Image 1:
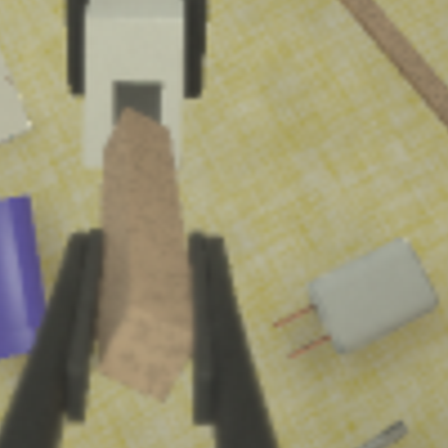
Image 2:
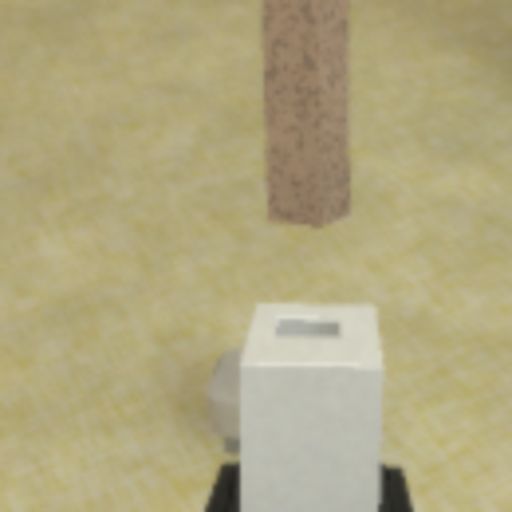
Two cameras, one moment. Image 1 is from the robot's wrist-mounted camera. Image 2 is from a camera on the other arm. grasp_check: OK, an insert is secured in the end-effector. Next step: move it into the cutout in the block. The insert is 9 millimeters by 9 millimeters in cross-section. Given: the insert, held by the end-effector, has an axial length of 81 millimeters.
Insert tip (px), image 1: x=136, y=138
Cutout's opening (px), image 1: x=137, y=105
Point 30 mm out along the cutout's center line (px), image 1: x=134, y=155
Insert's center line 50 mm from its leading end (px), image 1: x=142, y=249
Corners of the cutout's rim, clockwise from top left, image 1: x=114, y=81, x=162, y=82, x=161, y=129, x=113, y=128
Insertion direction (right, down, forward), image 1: [0.00, -0.17, 0.99]
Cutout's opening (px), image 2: x=307, y=327
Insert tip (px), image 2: x=309, y=218
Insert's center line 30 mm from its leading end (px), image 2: x=305, y=10
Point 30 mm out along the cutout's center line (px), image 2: x=311, y=126
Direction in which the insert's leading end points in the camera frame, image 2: [0.01, 0.98, 0.21]
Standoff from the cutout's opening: 16.2 mm
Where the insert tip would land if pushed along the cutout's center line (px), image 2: x=307, y=324
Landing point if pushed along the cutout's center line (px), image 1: x=138, y=112

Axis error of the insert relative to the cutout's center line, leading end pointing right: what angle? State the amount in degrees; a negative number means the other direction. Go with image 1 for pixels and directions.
-2

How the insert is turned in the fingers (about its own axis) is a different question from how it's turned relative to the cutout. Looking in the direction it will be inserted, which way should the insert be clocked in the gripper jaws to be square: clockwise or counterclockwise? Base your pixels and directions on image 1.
Counterclockwise

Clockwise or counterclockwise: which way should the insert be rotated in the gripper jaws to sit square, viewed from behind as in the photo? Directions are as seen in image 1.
Counterclockwise

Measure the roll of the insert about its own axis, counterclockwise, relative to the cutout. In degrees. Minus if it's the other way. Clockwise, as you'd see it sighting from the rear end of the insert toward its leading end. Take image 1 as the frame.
-27

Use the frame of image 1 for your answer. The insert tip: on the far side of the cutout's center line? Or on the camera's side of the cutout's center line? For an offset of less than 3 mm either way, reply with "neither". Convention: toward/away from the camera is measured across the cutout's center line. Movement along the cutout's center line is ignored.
neither
